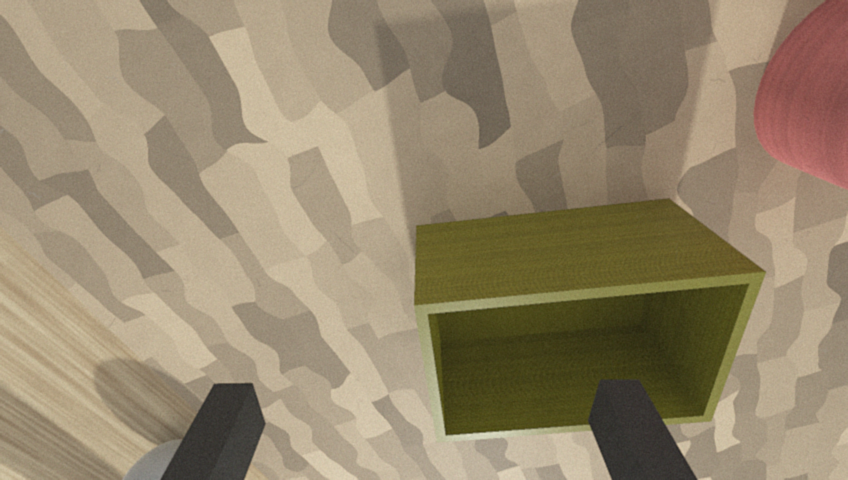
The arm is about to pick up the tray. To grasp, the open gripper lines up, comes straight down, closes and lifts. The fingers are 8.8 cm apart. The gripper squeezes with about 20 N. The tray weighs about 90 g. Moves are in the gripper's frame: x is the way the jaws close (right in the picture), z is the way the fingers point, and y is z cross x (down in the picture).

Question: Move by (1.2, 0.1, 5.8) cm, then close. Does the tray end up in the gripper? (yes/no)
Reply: yes
